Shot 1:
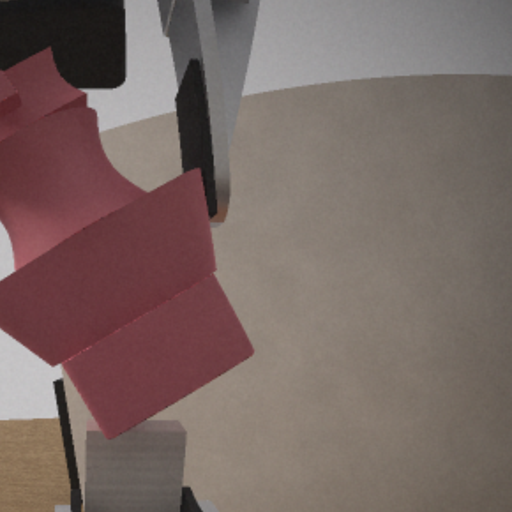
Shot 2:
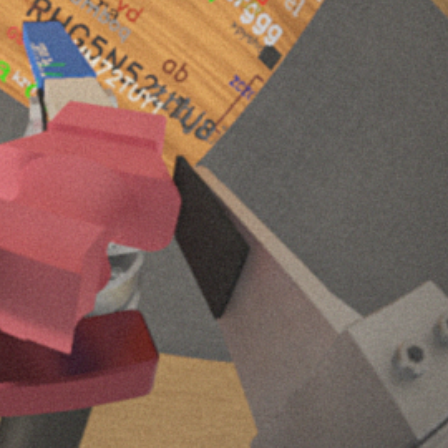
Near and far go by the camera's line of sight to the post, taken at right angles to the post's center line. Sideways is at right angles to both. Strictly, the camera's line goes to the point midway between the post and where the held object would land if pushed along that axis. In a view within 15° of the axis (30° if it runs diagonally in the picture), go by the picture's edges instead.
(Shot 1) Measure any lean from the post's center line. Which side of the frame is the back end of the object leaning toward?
Left
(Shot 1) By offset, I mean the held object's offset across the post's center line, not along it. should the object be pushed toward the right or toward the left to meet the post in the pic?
toward the left
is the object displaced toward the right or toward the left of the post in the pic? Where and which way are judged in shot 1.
toward the right
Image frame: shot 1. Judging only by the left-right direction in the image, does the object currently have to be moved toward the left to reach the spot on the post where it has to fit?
Yes
